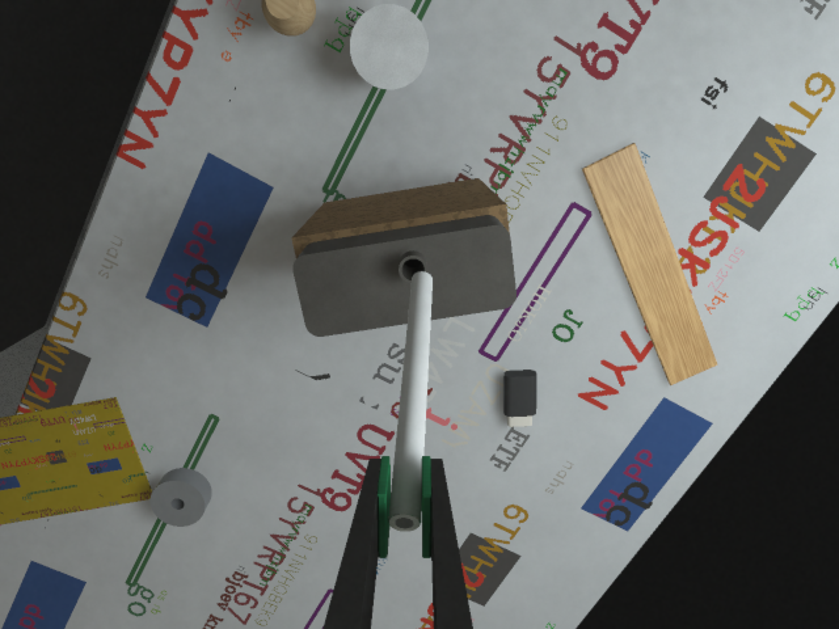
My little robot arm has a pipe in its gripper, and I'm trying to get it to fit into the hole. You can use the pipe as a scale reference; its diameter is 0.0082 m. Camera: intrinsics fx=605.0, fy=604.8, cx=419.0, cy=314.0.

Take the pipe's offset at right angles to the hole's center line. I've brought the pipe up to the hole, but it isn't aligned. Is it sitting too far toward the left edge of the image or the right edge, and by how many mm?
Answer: The right edge, 3.2 mm
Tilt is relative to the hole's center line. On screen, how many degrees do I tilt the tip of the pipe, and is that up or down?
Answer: 20°, down
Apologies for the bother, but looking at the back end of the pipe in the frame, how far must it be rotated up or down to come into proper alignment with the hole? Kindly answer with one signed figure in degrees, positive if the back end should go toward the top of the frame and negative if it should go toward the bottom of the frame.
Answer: +20°
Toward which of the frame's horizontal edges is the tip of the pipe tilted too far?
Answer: Toward the top edge
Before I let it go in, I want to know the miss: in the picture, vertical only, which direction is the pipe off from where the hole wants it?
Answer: Up
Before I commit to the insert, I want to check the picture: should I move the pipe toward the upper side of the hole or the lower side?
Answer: Move it toward the lower side in the picture.
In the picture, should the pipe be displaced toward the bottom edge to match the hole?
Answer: Yes
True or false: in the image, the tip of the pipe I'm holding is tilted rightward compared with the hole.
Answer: True
